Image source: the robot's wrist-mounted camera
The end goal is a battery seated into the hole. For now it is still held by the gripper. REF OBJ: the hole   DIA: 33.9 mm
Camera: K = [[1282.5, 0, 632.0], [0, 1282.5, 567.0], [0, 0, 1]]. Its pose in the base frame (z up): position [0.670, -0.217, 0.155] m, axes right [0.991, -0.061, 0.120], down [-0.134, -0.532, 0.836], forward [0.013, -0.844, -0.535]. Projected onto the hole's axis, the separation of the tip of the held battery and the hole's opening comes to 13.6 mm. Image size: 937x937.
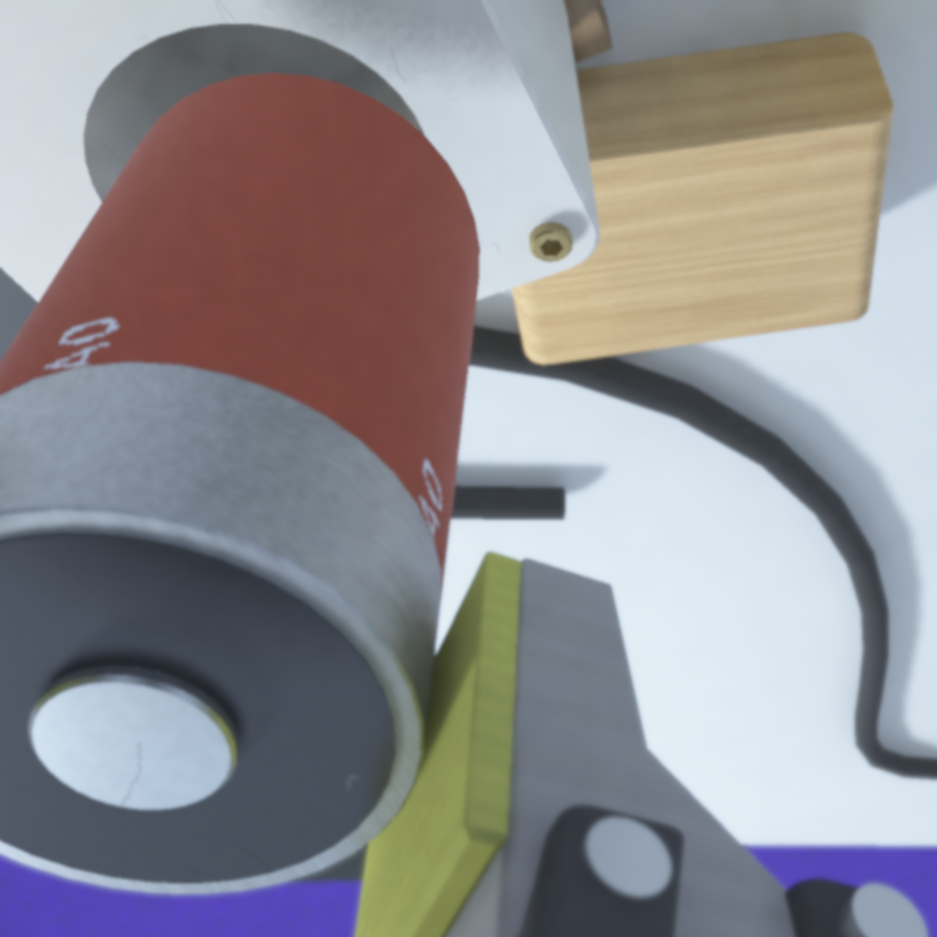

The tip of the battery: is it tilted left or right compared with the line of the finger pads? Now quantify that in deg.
0 degrees
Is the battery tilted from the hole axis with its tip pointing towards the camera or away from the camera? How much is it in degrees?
away, 15 degrees
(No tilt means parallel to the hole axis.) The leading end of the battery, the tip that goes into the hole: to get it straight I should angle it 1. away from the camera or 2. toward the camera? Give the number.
2
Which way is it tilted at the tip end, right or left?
right
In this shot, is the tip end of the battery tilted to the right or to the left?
It's tilted to the right.
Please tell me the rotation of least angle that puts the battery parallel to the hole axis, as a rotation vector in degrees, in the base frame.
[17, 4, 0]
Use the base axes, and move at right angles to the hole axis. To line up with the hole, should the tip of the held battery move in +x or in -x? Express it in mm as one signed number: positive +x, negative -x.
-5
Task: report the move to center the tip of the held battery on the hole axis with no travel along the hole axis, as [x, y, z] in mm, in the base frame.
[-4.9, -1.9, 0.0]
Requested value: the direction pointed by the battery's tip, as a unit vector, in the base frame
[0.06, -0.29, -0.95]
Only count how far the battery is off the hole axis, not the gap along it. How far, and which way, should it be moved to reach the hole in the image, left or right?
4 mm left
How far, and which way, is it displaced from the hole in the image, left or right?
4 mm right
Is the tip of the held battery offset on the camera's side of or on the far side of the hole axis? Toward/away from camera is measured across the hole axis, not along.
camera's side
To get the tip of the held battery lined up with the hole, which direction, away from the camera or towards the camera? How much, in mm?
away, 3 mm
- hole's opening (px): (264, 173)
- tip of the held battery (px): (305, 247)
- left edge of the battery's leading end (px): (123, 216)
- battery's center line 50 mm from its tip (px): (182, 605)
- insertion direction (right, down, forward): [-0.12, -0.84, 0.54]
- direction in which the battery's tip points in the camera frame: [-0.03, -0.65, 0.76]
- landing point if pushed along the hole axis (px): (307, 152)
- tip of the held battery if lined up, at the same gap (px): (259, 269)
